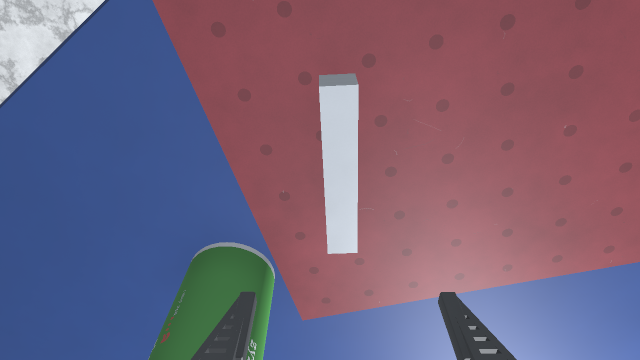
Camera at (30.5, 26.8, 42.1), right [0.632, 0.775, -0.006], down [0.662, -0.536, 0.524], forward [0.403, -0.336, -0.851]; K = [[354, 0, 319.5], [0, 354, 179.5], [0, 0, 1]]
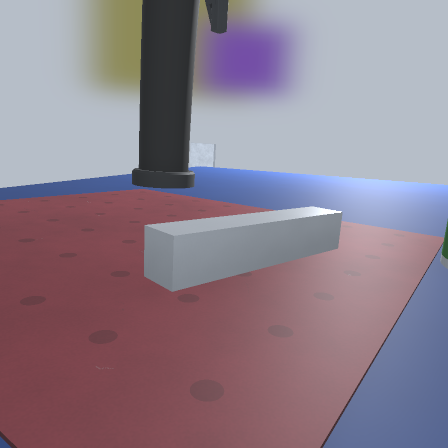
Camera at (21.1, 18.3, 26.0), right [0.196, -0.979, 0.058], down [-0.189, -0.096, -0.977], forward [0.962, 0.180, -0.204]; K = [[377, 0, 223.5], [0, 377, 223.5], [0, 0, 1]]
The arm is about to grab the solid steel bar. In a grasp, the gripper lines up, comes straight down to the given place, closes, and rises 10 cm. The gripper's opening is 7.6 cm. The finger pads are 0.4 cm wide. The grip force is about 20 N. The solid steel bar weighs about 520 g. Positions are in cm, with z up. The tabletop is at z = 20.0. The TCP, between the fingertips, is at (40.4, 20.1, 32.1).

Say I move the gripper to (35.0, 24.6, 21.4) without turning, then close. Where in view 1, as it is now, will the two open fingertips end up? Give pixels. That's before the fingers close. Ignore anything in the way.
(274, 63) and (407, 62)

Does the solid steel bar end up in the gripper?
No.

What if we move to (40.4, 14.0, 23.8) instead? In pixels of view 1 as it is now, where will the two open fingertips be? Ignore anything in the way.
(211, 236) and (323, 236)

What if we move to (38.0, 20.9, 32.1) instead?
(227, 254) and (425, 254)

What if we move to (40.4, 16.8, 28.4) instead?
(222, 266) and (363, 266)

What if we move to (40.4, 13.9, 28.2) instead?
(189, 288) and (322, 288)
